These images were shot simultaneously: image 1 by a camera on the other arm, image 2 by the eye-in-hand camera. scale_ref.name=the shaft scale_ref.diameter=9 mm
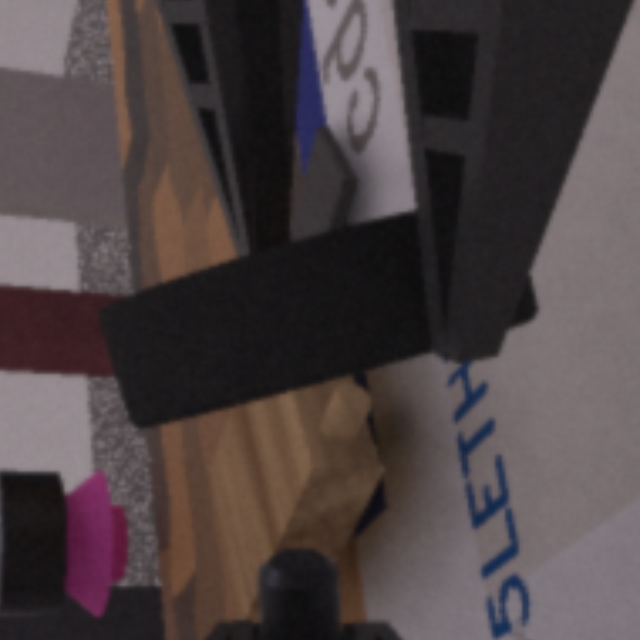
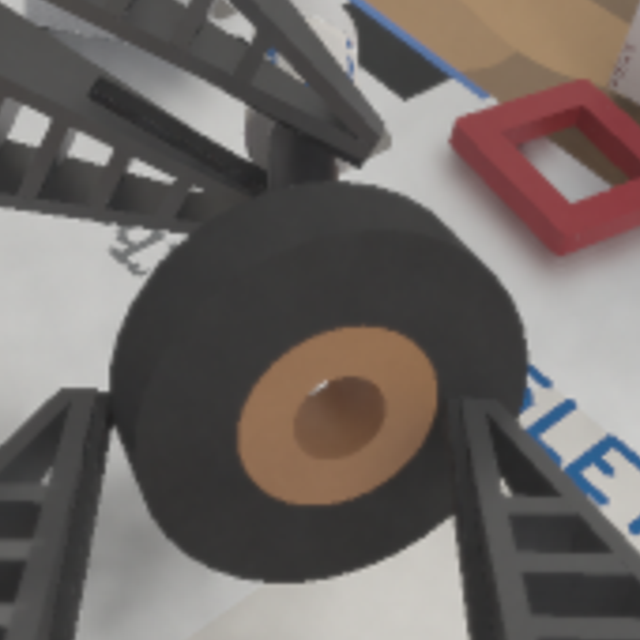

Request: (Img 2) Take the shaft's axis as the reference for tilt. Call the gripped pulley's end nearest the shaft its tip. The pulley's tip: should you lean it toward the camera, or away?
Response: toward

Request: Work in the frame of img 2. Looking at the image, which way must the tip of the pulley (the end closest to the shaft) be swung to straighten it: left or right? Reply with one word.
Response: right

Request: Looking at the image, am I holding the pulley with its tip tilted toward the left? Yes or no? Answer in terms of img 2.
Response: Yes

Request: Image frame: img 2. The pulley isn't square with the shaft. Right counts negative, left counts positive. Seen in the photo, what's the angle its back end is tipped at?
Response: -20°

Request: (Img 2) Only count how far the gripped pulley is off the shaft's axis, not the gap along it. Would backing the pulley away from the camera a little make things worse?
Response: Yes
